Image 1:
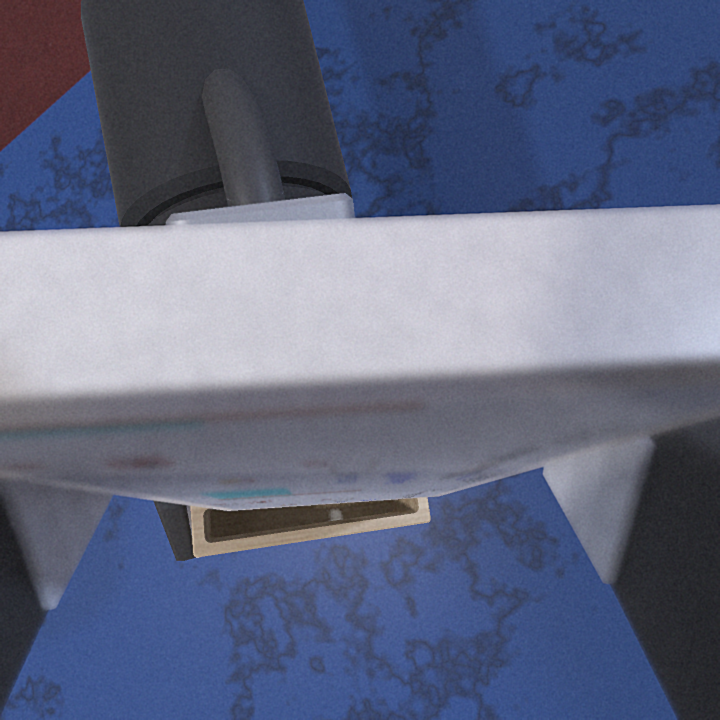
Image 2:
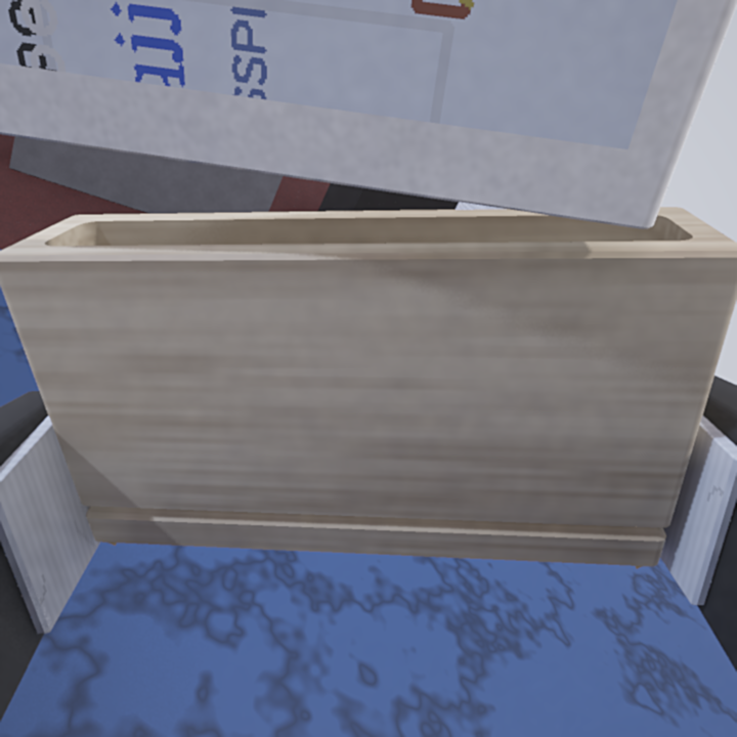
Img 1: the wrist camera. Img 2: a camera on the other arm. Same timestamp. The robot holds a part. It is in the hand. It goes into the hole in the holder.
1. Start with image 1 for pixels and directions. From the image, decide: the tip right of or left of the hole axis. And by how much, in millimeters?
right, 4 mm
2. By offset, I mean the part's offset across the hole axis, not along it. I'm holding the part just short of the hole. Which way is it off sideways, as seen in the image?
Right.
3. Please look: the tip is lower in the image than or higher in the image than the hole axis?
higher
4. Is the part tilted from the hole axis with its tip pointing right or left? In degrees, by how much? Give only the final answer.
right, 8°
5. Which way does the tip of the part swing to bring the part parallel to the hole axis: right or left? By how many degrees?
left, 8°
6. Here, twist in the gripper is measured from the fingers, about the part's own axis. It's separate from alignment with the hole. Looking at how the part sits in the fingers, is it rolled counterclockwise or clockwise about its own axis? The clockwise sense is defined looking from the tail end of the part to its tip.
counterclockwise
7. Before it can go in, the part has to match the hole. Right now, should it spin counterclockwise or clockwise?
counterclockwise
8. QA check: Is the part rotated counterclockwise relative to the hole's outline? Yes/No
No
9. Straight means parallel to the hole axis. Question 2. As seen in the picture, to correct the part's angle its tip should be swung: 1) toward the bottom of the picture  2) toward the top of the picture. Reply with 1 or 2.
2
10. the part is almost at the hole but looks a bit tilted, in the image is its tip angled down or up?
its tip is angled down.
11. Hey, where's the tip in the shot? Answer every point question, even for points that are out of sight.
(333, 489)
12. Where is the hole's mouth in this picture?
(315, 510)
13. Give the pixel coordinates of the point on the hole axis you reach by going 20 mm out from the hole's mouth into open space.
(325, 511)
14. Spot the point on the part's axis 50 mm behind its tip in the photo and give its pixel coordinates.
(333, 470)
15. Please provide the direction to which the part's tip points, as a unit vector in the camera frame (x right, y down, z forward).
[-0.04, 0.28, 0.96]
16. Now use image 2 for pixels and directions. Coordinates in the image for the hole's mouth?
(355, 229)
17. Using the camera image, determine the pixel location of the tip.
(285, 164)
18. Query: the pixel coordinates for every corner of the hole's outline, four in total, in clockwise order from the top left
(36, 246), (85, 221), (662, 213), (699, 240)
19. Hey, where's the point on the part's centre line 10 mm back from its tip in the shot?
(288, 14)
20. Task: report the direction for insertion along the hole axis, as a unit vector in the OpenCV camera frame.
[0.04, 0.87, 0.49]
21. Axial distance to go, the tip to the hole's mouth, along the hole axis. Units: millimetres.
7 mm
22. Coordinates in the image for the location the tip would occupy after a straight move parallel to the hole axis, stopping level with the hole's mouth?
(293, 246)
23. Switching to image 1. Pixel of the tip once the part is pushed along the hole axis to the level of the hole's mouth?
(330, 489)
